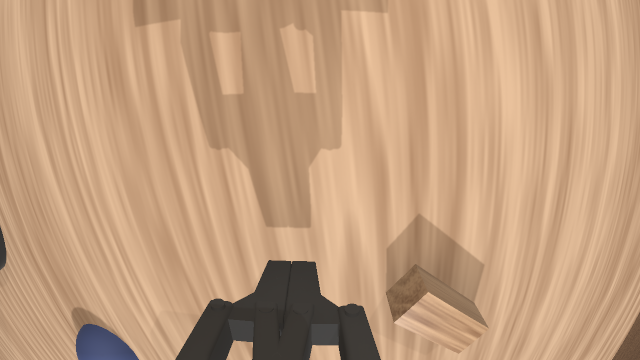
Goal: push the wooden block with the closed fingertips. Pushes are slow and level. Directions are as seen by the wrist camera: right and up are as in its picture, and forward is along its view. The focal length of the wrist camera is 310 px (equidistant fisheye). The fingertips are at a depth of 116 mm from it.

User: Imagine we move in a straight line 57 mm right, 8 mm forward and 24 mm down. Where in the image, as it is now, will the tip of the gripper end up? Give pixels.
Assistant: (424, 312)

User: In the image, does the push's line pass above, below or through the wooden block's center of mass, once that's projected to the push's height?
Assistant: Through it

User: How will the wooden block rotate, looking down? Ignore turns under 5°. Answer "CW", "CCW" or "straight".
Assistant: straight

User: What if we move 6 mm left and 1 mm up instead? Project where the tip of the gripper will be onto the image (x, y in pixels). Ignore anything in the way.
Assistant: (275, 267)

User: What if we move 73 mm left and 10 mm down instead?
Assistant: (132, 282)
